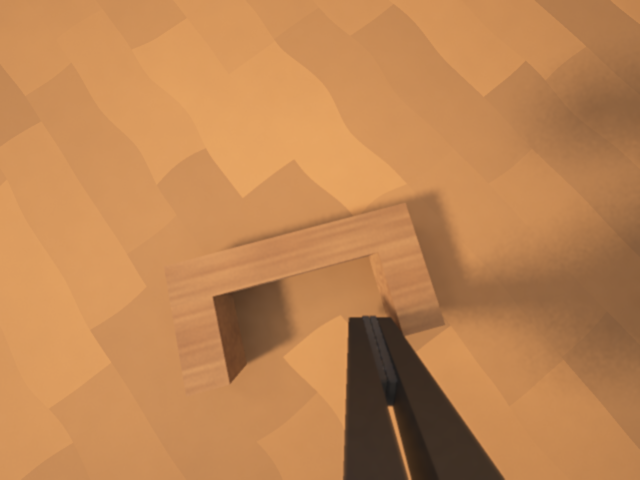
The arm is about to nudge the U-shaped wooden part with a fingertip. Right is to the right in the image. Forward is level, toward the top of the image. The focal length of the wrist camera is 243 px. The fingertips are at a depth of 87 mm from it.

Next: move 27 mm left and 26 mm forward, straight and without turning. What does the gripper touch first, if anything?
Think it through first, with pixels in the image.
Path of the gripper's tip: (368, 325) to (295, 252)
Height above the table: 14 mm to 14 mm
After 23 mm, a finger hits the U-shaped wooden part at (302, 271).
Answer: The U-shaped wooden part
